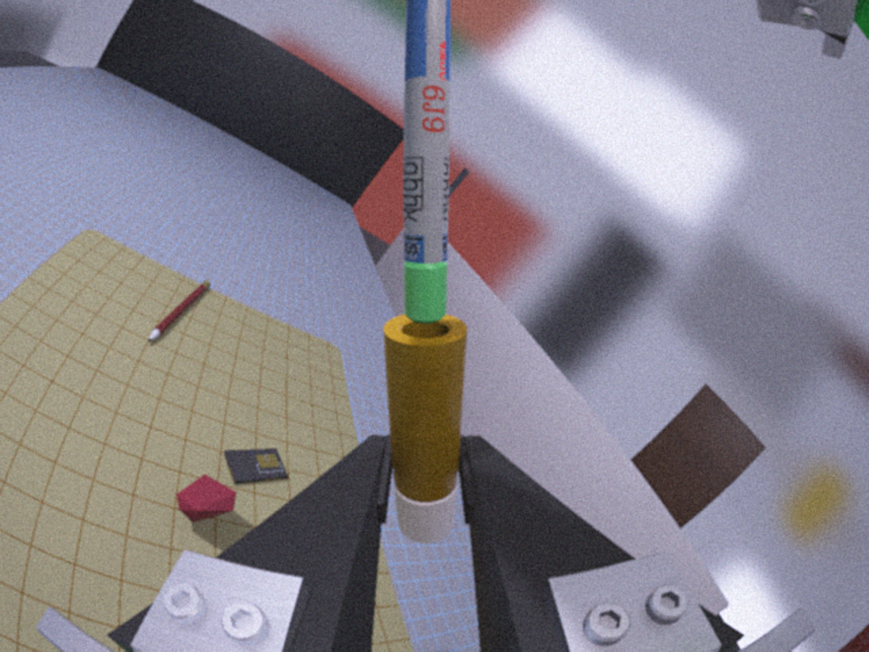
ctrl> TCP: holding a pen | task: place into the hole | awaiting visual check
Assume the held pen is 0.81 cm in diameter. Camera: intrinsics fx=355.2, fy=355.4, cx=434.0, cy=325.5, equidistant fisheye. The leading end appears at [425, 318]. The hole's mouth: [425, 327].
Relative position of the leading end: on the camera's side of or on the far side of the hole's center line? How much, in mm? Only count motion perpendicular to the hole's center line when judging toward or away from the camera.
0.0 mm
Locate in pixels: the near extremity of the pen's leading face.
[425, 324]
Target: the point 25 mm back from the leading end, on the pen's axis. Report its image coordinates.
[426, 187]
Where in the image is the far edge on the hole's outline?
[425, 318]
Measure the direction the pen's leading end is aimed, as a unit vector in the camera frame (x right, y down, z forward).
[-0.01, 0.92, 0.39]
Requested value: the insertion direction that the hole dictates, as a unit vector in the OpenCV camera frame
[-0.01, 0.92, 0.39]
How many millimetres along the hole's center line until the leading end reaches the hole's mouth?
1.9 mm
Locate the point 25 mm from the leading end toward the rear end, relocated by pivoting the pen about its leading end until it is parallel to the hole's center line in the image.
[426, 187]
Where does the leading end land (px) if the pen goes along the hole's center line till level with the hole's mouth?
[425, 327]
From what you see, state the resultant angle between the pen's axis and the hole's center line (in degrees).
0°
